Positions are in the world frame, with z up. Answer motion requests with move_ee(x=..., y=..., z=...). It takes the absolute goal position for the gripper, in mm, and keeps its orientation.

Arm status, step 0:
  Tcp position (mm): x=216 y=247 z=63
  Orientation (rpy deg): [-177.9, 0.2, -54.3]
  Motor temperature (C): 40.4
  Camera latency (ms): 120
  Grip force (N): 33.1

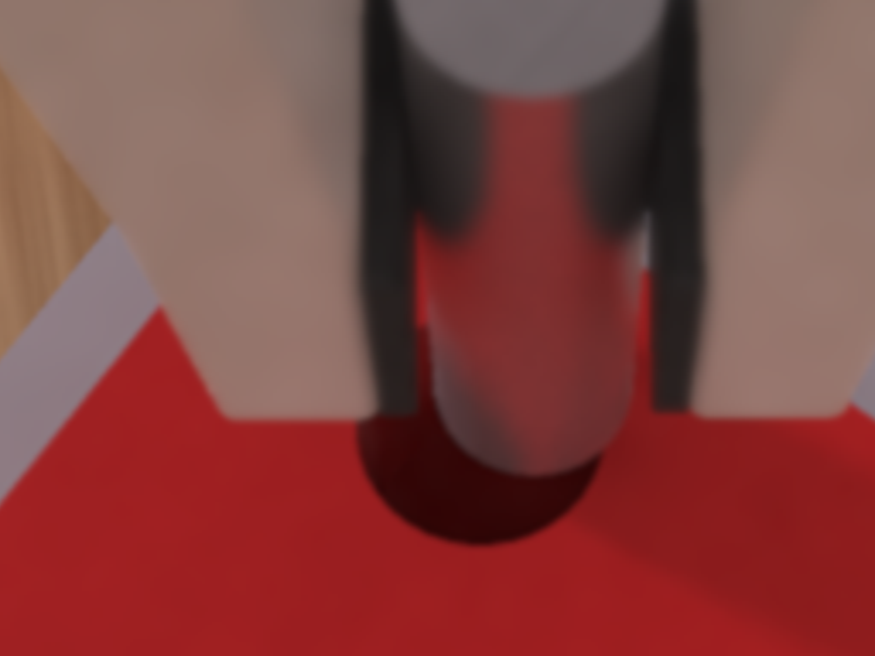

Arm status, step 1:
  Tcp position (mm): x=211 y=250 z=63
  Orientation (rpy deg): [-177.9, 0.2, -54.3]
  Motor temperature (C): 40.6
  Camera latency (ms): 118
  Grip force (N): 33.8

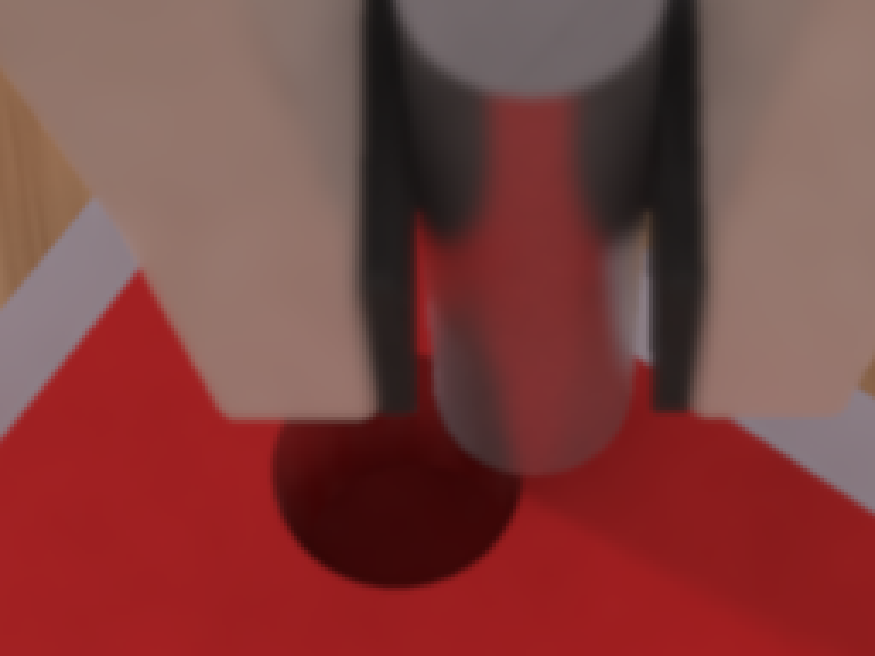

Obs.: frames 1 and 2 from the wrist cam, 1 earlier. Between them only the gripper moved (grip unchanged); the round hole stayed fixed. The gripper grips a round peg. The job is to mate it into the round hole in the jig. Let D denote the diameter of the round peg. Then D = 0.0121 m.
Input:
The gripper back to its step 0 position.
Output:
move_ee(x=216, y=247, z=63)
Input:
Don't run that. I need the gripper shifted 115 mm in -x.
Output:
move_ee(x=96, y=250, z=63)
